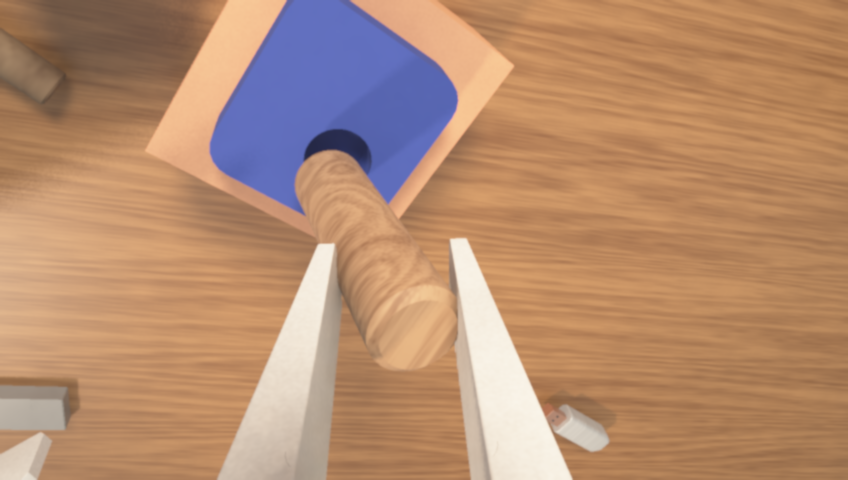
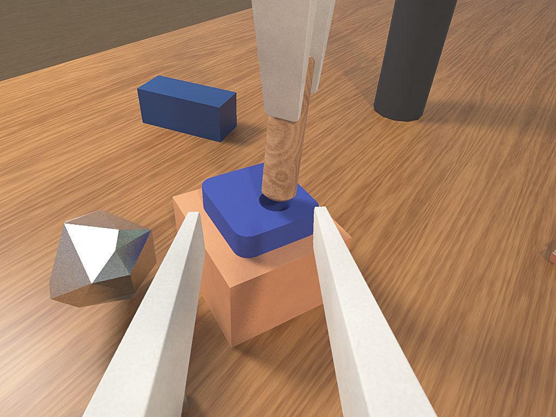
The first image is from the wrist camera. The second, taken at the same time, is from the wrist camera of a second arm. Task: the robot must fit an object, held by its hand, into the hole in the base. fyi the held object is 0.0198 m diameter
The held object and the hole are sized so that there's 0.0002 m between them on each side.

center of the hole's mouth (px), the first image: [337, 161]
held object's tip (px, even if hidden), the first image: [327, 180]
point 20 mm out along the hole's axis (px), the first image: [342, 190]
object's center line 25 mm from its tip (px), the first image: [349, 217]
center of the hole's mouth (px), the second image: [275, 200]
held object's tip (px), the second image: [278, 194]
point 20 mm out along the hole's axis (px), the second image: [277, 172]
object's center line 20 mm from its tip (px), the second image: [282, 162]
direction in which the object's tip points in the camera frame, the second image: [-0.11, 0.87, 0.49]
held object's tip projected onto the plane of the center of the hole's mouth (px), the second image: [277, 205]
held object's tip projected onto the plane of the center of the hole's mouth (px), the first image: [326, 169]
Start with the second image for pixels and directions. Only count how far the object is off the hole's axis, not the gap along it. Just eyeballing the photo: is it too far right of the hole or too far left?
It's too far right.
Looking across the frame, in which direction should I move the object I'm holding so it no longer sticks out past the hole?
To the left.
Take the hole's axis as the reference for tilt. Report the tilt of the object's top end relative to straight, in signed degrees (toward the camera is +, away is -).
-10°
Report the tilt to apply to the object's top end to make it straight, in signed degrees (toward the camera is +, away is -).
+10°
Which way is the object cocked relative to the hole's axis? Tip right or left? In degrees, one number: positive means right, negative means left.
-2
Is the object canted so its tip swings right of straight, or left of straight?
Left
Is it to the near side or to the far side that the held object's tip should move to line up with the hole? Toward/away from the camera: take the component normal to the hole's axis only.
far side
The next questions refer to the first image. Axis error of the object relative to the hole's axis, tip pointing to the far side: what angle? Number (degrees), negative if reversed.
+1
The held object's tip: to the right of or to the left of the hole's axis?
left
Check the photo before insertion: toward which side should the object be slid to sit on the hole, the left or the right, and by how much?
The right, 4 mm
